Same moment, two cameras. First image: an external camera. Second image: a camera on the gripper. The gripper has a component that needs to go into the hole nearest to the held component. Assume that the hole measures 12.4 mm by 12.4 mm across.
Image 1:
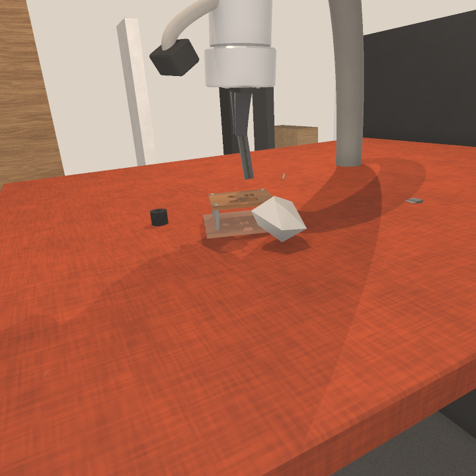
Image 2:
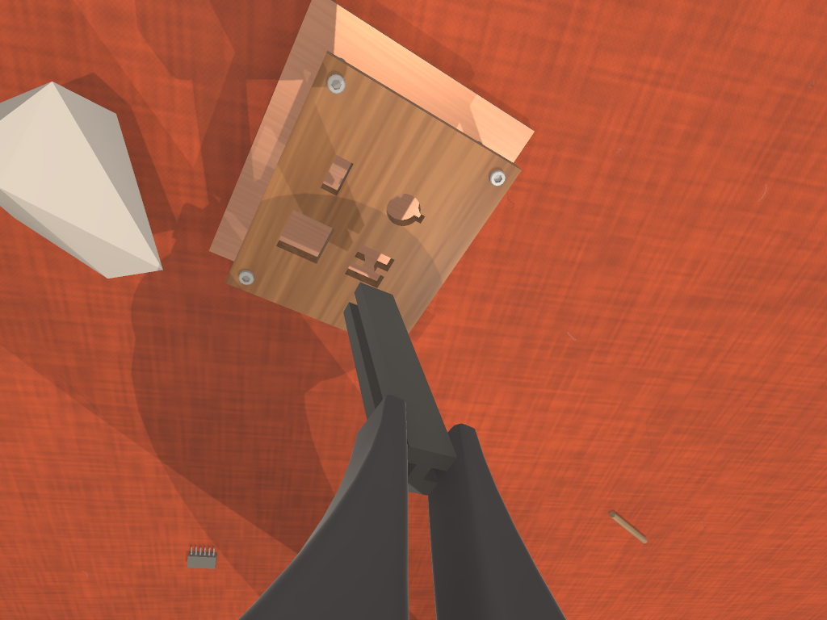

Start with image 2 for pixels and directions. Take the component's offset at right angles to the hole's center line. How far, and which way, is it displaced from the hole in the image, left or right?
1.0 mm left
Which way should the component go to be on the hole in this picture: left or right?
right
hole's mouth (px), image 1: (249, 195)
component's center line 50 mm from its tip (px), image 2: (403, 419)
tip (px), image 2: (368, 303)
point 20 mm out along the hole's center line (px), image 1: (248, 179)
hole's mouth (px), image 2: (369, 266)
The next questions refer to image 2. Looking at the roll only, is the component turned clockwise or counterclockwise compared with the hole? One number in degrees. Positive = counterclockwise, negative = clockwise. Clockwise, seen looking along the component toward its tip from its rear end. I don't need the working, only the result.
0
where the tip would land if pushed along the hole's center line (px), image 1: (249, 195)
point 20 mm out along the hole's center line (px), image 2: (371, 298)
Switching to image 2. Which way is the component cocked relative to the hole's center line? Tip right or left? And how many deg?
left, 8 degrees
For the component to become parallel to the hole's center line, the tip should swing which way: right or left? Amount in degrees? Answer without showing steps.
right, 8 degrees
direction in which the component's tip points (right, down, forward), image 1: [0.16, 0.95, 0.26]
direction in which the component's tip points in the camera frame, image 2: [-0.23, -0.52, 0.83]
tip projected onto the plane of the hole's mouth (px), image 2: (366, 268)
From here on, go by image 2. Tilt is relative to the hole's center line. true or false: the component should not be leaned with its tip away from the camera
true
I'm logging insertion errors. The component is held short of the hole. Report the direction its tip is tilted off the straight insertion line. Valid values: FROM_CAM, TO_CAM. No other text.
FROM_CAM
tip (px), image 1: (249, 178)
